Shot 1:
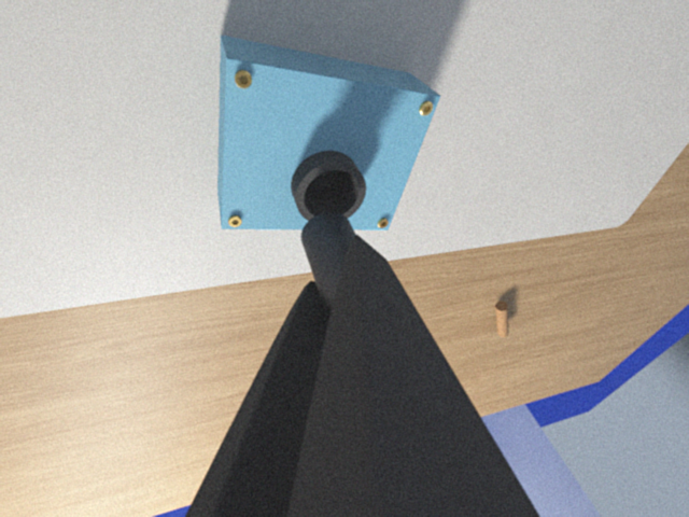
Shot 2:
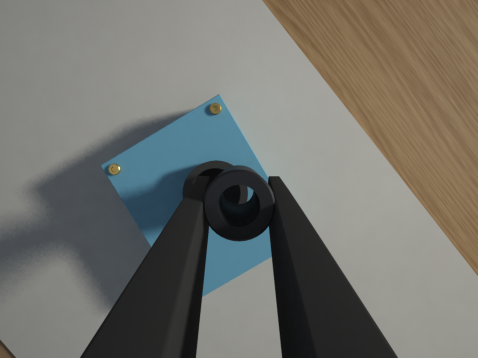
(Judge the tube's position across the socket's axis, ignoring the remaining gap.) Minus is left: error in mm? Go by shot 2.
11.3 mm

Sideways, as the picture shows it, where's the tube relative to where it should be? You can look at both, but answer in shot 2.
Too far right

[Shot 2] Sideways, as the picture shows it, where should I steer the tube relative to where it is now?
Further left

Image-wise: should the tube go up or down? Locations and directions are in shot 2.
Down
